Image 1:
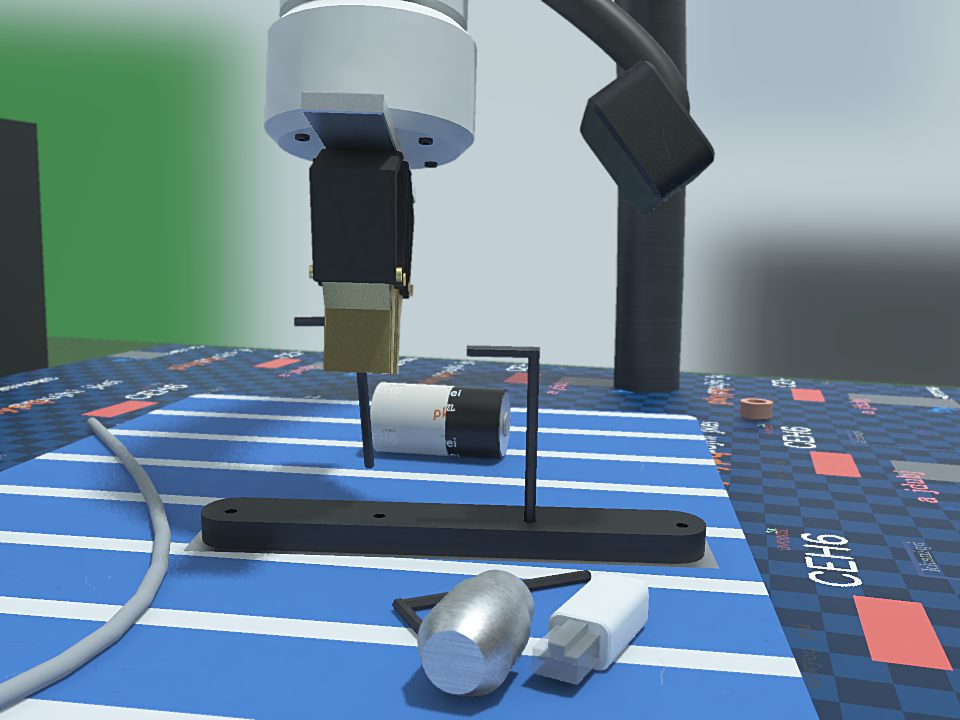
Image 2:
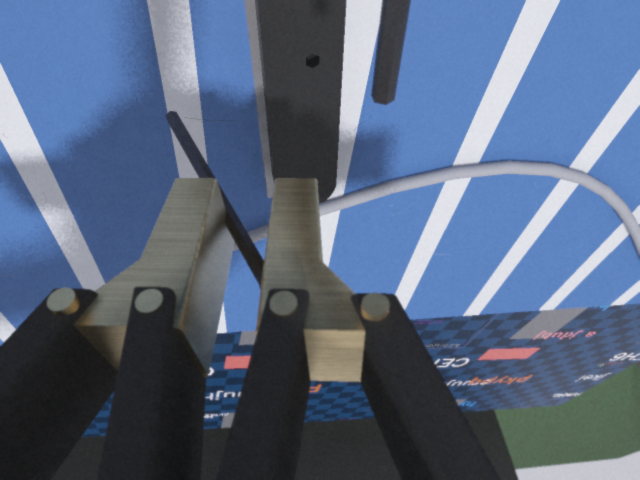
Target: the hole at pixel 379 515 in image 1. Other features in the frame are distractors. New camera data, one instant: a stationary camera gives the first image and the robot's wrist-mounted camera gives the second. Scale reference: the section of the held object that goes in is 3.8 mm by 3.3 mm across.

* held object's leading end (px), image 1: (369, 466)
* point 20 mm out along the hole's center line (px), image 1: (378, 459)
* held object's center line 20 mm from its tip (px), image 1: (365, 422)
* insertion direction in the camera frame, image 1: [-0.01, 0.98, 0.21]
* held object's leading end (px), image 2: (171, 115)
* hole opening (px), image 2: (312, 61)
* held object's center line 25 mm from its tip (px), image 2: (203, 172)
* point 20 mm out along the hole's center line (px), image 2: (327, 105)
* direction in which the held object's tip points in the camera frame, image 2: [-0.49, -0.70, 0.52]
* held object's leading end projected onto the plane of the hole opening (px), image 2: (171, 107)
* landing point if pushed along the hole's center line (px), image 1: (369, 475)
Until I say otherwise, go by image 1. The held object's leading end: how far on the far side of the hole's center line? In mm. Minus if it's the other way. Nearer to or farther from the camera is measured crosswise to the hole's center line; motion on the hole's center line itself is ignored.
42
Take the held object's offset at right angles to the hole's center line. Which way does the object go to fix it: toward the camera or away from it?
Toward the camera, 42 mm.
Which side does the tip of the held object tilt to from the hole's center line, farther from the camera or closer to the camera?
farther
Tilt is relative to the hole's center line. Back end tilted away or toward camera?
toward
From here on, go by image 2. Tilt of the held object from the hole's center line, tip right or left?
left
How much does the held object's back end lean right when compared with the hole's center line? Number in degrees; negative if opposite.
18
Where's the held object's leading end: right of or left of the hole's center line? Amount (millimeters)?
41 mm left
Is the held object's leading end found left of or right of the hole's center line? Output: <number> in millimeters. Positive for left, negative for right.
41
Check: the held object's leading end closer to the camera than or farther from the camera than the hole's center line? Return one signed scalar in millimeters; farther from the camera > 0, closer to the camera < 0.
9
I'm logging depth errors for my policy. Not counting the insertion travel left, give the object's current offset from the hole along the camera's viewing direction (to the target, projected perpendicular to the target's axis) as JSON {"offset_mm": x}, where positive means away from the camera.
{"offset_mm": 9}
